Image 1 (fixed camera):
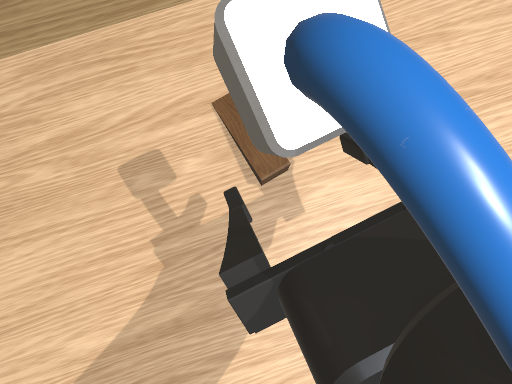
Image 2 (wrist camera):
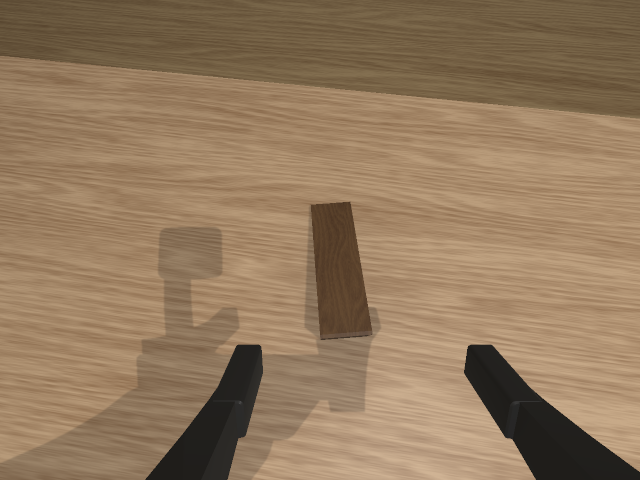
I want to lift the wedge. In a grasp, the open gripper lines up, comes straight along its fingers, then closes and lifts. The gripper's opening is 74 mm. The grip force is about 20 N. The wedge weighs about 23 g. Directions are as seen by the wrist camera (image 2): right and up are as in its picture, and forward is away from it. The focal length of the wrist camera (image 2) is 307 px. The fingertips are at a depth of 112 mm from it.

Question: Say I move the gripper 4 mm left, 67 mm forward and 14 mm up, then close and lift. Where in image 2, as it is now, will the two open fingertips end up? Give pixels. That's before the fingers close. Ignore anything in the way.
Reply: [277, 290] and [403, 290]

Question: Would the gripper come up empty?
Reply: No
